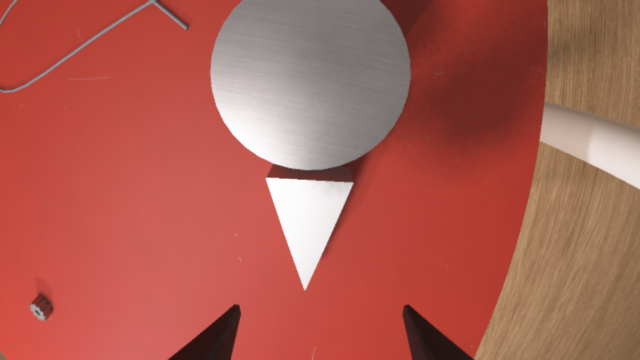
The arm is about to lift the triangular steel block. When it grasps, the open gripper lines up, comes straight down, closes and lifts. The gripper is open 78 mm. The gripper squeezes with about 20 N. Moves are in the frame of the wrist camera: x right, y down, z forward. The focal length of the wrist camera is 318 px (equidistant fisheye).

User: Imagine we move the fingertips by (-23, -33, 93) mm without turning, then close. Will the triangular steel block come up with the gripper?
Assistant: Yes.

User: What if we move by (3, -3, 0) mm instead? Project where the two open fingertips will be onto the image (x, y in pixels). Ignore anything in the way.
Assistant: (246, 302) and (410, 302)

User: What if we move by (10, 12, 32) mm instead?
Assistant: (271, 306) and (404, 305)
